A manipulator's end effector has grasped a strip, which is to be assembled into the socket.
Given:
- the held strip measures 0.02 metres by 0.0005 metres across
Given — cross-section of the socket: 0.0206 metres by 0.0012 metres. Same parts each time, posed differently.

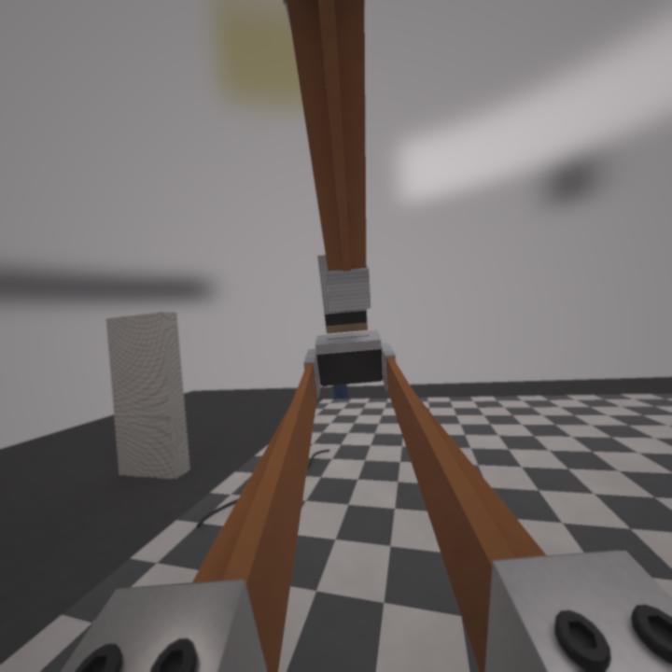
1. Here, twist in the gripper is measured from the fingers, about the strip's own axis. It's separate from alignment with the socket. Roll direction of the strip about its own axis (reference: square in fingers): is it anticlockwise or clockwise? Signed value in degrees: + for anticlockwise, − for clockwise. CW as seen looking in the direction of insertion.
0

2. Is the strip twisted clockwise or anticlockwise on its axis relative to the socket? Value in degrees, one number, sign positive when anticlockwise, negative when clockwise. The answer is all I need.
0

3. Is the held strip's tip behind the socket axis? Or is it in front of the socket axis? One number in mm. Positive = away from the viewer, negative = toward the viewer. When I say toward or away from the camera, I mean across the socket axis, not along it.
0.0
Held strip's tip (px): (347, 331)
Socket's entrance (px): (347, 337)

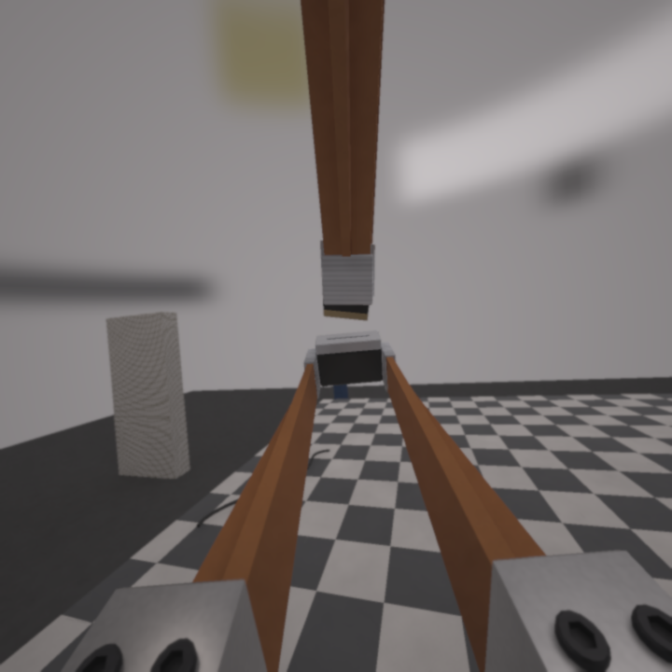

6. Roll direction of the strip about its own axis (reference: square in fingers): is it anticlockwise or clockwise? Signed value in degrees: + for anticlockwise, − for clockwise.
2

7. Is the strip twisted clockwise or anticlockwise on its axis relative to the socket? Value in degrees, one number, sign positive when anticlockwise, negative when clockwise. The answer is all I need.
-10

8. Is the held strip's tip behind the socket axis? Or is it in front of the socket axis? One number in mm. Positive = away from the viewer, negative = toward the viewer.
-5.5
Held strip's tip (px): (345, 318)
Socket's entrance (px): (347, 337)

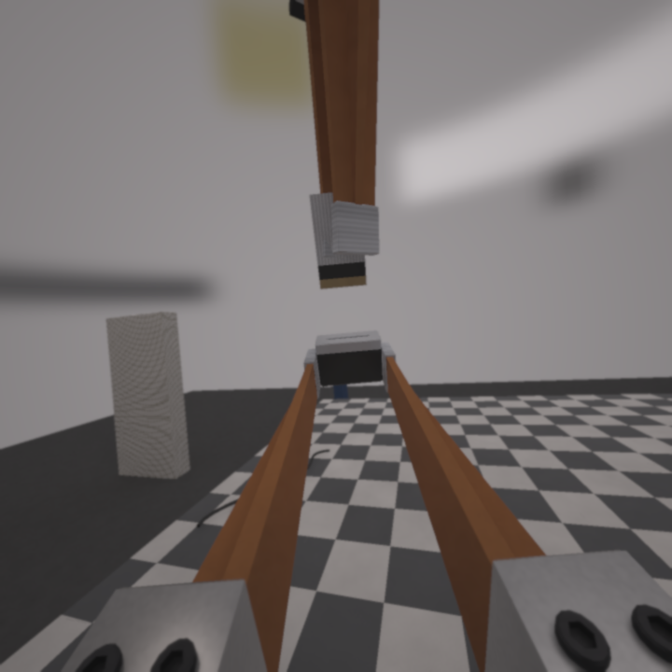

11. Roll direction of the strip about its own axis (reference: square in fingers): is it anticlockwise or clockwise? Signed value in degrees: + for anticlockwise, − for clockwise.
-27

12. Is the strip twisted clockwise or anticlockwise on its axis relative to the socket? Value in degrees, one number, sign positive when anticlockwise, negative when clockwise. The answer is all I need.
1

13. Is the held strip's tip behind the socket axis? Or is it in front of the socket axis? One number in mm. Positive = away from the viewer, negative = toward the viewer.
-5.8
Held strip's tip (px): (343, 287)
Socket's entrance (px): (347, 337)

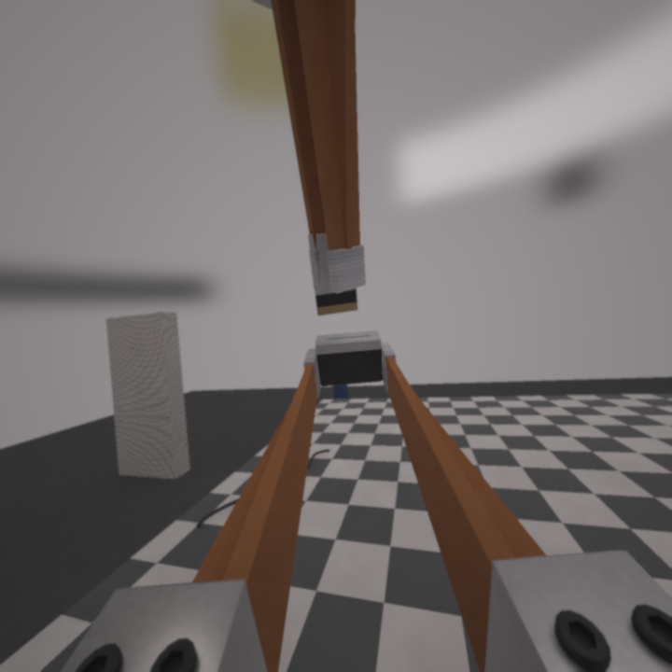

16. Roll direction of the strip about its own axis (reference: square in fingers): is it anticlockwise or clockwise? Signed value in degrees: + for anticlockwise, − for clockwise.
-29

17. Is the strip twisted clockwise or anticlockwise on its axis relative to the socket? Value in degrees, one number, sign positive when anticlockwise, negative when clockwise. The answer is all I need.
13

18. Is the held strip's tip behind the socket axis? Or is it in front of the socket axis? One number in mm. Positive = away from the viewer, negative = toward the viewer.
4.1
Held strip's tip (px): (338, 312)
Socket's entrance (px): (347, 337)
